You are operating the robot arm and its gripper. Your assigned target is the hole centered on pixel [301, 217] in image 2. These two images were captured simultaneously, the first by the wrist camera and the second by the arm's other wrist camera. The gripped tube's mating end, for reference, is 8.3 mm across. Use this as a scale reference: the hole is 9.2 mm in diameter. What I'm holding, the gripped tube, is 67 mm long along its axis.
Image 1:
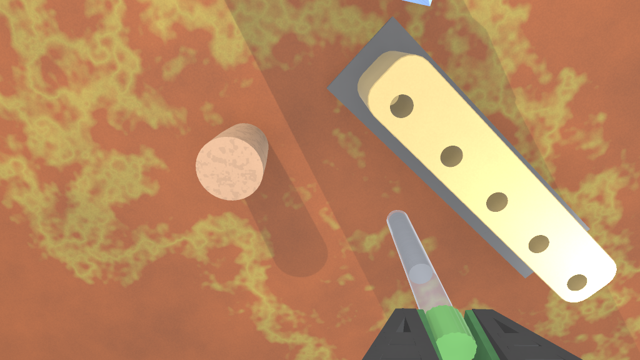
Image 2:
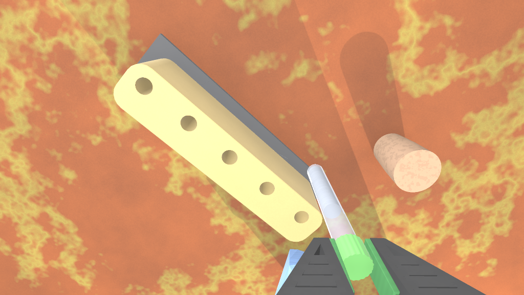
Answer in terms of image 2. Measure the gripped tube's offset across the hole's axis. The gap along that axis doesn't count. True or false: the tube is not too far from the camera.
True
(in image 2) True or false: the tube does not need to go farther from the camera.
False
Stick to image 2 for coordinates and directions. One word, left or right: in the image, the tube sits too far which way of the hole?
right
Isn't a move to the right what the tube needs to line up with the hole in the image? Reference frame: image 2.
No
